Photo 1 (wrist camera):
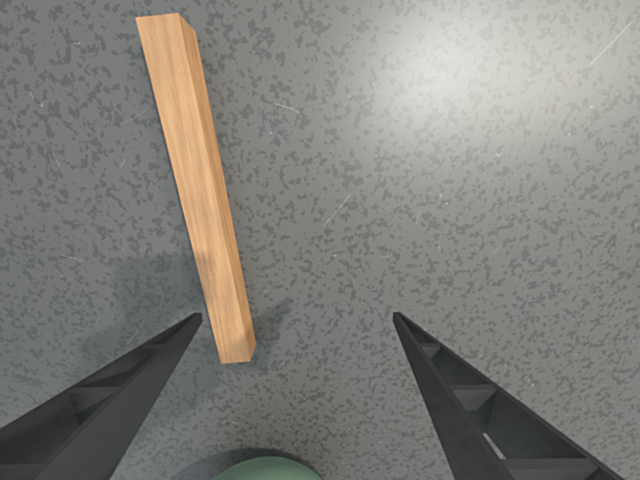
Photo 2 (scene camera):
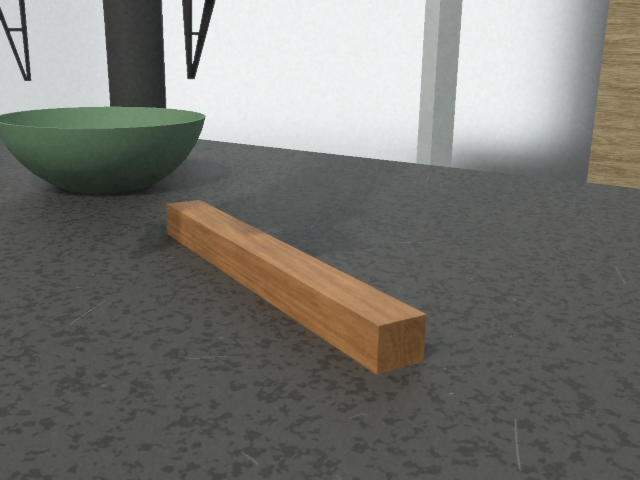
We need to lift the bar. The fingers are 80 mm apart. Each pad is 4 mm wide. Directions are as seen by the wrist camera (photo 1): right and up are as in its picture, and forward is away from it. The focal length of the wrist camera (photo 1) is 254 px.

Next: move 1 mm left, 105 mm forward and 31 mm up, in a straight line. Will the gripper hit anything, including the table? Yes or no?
No

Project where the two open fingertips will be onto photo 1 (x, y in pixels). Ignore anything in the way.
[259, 241] and [355, 241]
